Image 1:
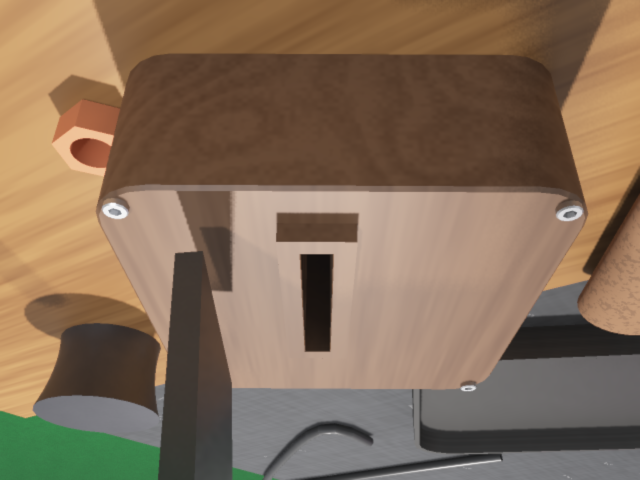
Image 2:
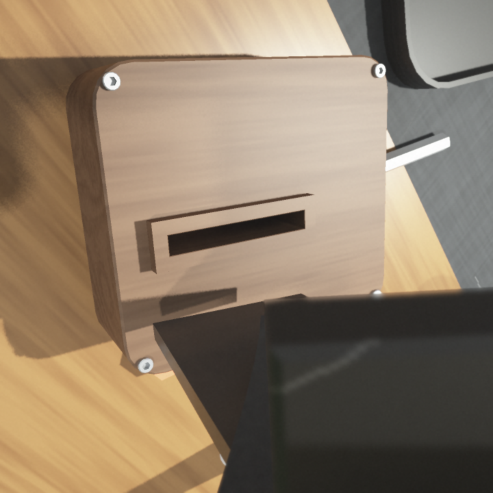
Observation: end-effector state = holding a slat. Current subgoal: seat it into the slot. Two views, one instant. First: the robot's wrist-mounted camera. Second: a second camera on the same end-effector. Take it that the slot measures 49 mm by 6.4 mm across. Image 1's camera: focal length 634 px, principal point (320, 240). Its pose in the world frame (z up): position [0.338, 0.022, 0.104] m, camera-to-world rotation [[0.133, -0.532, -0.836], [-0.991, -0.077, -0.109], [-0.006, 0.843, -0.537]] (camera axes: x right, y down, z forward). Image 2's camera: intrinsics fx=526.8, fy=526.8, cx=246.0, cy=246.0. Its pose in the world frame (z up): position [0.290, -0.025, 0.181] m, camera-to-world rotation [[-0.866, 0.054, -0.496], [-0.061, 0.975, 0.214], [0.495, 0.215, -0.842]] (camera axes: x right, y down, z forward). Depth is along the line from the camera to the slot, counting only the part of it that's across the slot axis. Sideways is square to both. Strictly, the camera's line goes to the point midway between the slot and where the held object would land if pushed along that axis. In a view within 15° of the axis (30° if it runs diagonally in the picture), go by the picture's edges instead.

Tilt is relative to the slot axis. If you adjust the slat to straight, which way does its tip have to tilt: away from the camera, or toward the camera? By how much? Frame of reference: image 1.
Toward the camera, 10 degrees
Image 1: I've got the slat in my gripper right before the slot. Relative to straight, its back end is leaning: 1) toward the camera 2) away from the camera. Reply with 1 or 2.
1
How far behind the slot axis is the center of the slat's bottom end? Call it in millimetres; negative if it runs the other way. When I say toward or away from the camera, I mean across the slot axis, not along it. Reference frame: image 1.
-7.8
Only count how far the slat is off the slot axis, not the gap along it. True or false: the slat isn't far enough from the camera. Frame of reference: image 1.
True
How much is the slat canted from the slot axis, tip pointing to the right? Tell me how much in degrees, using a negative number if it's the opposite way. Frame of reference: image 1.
-5
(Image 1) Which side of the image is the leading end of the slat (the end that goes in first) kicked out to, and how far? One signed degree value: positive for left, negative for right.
5°
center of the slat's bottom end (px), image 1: (207, 326)
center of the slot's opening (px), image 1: (317, 309)
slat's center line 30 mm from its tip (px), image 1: (203, 467)
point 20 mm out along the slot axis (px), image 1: (316, 395)
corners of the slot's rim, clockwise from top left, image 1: (300, 254), (333, 254), (329, 351), (305, 351)
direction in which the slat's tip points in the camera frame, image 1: [-0.10, -0.74, 0.67]
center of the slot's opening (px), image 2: (241, 231)
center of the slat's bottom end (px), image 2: (231, 315)
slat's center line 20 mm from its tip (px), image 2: (254, 334)
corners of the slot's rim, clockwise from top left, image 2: (167, 235), (304, 210), (304, 228), (169, 256)
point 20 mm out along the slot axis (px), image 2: (275, 245)
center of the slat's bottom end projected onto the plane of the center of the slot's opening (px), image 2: (218, 306)
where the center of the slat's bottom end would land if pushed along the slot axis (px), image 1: (211, 288)
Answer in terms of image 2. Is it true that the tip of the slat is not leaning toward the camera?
Yes
